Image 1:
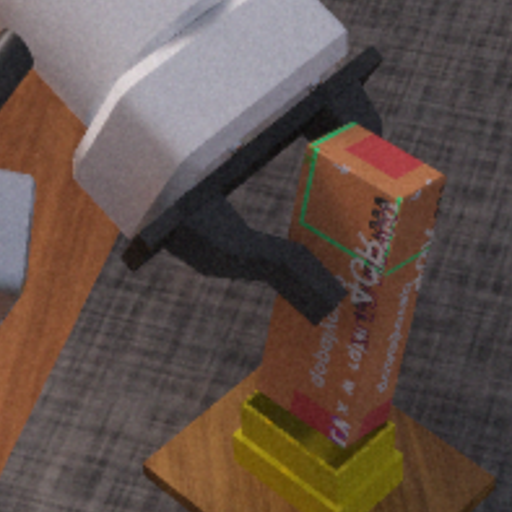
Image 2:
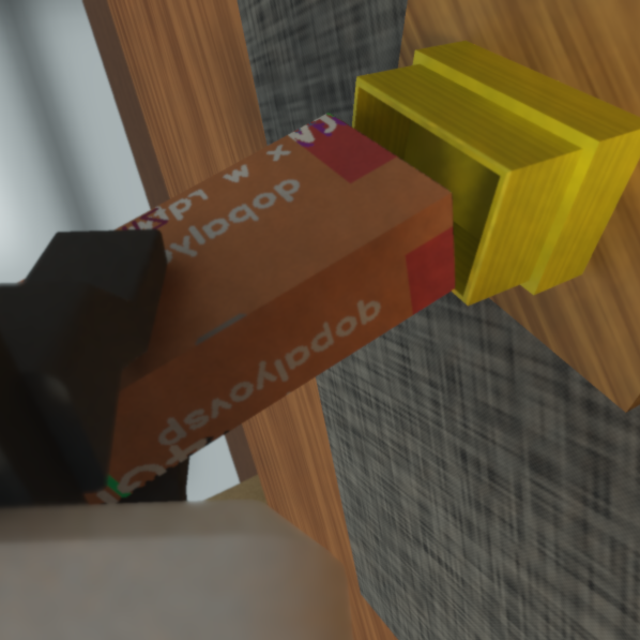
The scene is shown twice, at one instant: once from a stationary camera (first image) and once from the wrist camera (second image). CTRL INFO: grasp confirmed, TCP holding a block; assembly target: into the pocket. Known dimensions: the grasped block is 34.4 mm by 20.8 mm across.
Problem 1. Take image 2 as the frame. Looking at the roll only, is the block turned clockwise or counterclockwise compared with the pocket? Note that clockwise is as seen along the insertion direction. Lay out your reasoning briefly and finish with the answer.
Across its tip, its midline runs from [386, 149] to [398, 235]
Matched to the pocket, that would run from [388, 150] to [397, 234]
So it's rolled about 2° counterclockwise
Answer: Counterclockwise
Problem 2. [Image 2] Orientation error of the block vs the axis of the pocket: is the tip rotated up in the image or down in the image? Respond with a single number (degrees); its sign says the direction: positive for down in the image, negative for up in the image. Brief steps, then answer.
Tip at [392, 195]
30 mm back along its center line: [250, 279]
If it were straight, that would be at [241, 241]
The difference has a component of 40.2 px down in the image
At about 6.08 px/mm, that's 40.2 / 6.08 = 6.6 mm
Its rear end leans asin(6.6 / 30) = 13° that way, so its tip points up in the image
Answer: -13
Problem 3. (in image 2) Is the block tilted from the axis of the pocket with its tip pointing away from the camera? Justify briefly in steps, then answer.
If it were straight, the block would be seen about 56° from end-on
It's seen about 66° from end-on
Its rear end leans 66 - 56 = 10° away from the camera, so its tip points toward the camera
Answer: No
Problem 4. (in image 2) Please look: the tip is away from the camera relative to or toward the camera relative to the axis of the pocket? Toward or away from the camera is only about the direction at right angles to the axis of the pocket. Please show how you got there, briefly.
Image 2: tip at [392, 195], pocket at [409, 187]
Image 1: tip at [321, 406], pocket at [317, 413]
Let g be the gap along the axis, d the offset away from image 2's camera, and s the offset downward in image 2
s ≈ 0.5 mm
In image 2 it looks 3.0 mm out along the axis: 0.81 g + 0.59 d = 3.0
In image 1 it looks 1.3 mm across the axis (right is positive): 1.0 d + 0.09 s = 1.3
Solving: g = 2.8 mm, d = 1.3 mm
Answer: Away
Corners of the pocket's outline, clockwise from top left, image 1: [246, 403], [298, 359], [388, 423], [336, 470]
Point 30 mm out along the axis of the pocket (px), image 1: [316, 348]
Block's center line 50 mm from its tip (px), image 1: [351, 273]
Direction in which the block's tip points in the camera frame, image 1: [-0.15, 0.85, 0.51]
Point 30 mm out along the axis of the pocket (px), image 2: [259, 232]
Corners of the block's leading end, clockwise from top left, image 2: [334, 115], [452, 192], [455, 280], [351, 197]
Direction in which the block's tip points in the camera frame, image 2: [0.84, -0.51, 0.16]
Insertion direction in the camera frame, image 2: [0.88, -0.33, 0.36]
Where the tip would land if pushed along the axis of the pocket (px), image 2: [405, 191]
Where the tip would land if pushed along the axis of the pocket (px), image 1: [321, 412]
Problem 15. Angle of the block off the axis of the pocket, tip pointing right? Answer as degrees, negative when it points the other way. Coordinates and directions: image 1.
-10
